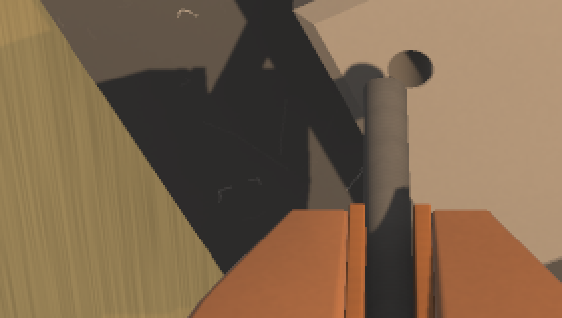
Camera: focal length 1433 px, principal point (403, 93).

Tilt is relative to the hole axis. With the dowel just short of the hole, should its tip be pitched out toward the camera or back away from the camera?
Back away from the camera

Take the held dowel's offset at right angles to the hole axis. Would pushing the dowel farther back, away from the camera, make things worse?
No

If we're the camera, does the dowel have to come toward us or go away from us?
away from us

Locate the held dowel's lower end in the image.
(385, 85)

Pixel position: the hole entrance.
(410, 70)

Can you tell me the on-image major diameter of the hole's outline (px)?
44 px

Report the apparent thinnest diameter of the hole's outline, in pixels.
38 px

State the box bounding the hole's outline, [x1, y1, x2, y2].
[388, 50, 432, 88]

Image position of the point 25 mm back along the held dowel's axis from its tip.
(390, 304)

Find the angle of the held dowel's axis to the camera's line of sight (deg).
51°

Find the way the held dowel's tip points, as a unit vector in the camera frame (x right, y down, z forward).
[-0.03, -0.78, 0.62]

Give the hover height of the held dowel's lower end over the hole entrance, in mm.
5 mm

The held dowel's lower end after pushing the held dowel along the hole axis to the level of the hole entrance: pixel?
(384, 60)
